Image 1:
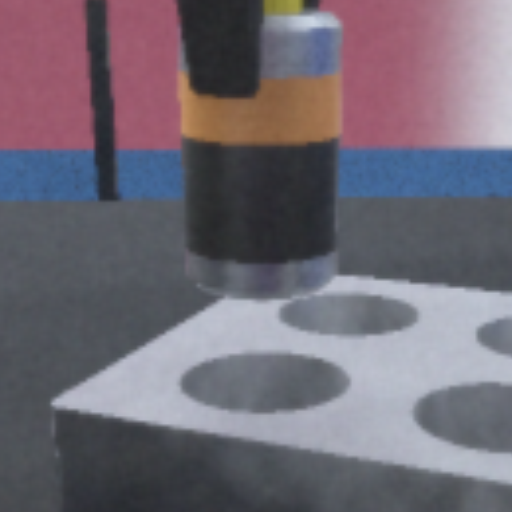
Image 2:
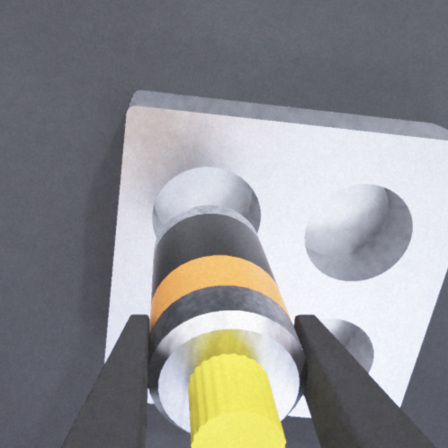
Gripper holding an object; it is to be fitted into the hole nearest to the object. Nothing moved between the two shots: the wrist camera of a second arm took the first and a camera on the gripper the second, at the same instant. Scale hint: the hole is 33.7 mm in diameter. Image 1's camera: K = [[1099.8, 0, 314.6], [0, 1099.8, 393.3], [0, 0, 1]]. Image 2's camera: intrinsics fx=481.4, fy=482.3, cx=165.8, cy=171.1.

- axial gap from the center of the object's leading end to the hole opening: 20.5 mm
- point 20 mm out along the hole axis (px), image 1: (263,282)
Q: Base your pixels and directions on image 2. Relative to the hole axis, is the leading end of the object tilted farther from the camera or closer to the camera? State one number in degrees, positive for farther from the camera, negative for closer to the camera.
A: -1
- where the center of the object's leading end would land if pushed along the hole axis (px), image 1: (262,383)
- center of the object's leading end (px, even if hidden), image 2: (206,250)
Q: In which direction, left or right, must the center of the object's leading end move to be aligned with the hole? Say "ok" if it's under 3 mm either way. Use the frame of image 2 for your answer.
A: ok
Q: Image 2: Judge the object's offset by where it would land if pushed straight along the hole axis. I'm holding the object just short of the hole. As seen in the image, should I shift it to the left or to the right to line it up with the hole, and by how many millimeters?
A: To the right, 1.6 mm
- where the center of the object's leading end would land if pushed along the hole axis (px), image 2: (201,218)
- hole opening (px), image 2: (206,218)
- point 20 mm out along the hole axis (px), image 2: (212,249)
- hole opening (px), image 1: (265,380)
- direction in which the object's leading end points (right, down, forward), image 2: [0.00, -0.33, 0.94]
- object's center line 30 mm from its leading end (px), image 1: (260,119)
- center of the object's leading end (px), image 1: (261,281)
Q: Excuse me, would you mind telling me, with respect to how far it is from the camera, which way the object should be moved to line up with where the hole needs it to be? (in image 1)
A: Farther from the camera
